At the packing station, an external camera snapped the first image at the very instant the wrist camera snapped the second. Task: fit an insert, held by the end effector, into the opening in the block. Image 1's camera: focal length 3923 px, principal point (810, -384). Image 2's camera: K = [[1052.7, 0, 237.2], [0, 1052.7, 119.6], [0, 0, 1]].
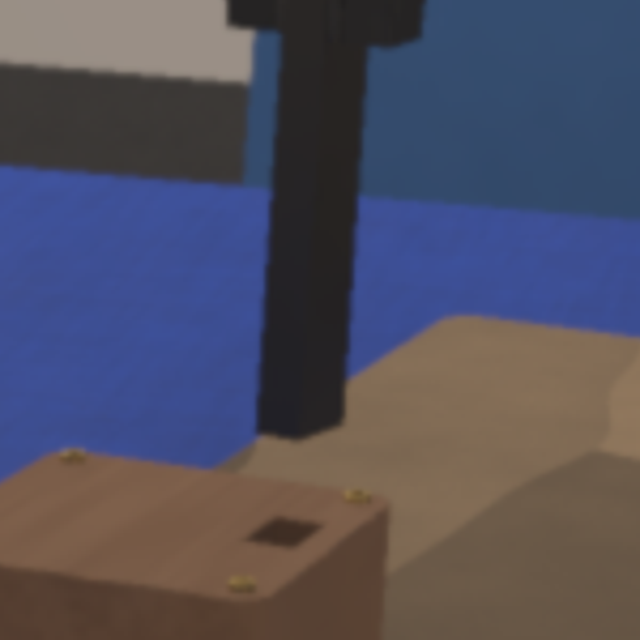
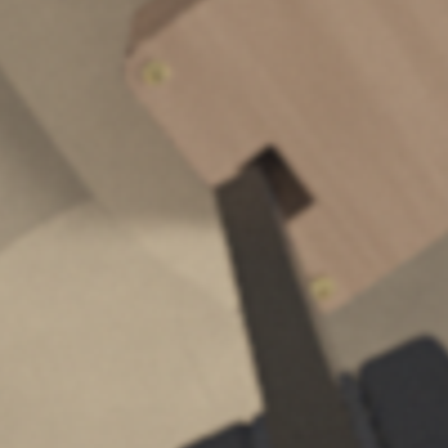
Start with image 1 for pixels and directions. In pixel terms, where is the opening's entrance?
(284, 531)

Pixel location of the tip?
(299, 430)

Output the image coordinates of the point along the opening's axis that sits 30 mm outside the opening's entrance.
(296, 351)

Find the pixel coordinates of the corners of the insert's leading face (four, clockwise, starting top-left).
(254, 434), (300, 419), (343, 427), (298, 442)

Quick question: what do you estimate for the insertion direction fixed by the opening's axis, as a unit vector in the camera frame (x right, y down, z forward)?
[-0.07, 1.00, 0.06]

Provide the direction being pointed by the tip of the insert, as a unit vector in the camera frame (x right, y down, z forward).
[-0.07, 1.00, 0.02]

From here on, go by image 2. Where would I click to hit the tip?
(251, 210)

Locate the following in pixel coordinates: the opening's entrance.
(275, 186)

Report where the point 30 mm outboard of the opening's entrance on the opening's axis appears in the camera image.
(294, 249)

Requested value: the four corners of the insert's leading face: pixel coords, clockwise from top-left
(211, 185), (256, 163), (291, 234), (247, 255)

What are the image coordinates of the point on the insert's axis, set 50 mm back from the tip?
(300, 366)

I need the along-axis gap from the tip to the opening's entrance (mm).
18.6 mm

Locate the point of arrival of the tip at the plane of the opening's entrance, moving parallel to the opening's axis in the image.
(243, 174)

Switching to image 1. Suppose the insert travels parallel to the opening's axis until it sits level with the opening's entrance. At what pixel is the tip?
(292, 543)

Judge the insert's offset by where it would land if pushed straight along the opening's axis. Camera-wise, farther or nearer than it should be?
Nearer

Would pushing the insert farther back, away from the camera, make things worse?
No

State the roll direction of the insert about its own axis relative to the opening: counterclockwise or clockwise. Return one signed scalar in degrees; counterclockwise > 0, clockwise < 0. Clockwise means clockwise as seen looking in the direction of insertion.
-11

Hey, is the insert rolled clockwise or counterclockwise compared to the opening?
Clockwise
